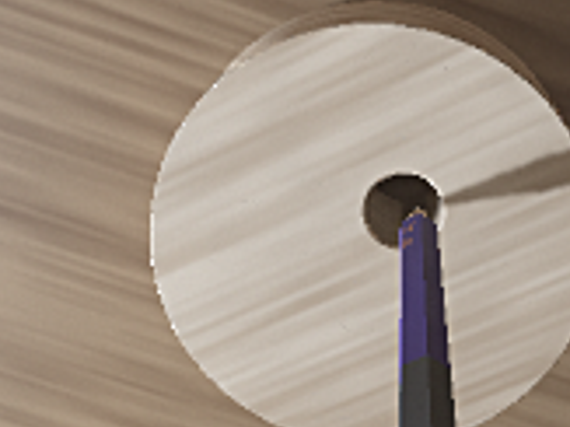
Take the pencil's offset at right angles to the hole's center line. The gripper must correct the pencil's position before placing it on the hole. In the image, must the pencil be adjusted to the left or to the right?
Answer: To the left
